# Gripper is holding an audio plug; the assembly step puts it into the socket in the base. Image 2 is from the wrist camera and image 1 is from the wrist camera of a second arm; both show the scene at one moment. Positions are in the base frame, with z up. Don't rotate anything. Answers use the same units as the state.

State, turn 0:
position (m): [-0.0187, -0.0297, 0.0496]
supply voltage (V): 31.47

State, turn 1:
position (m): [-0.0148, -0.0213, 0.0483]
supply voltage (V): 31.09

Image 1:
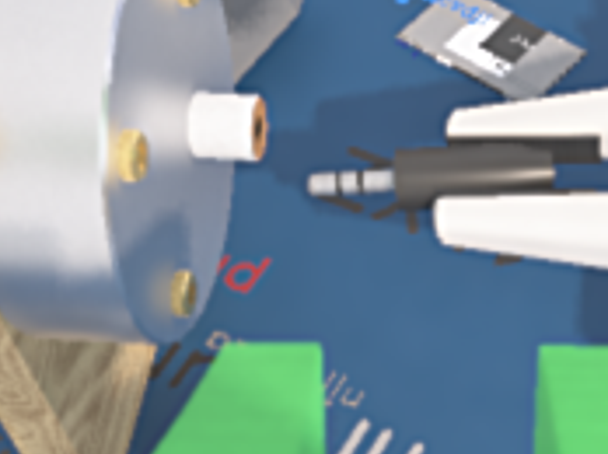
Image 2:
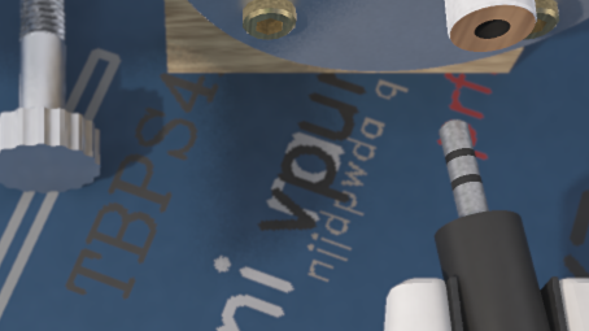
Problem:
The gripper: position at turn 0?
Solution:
[-0.0187, -0.0297, 0.0496]
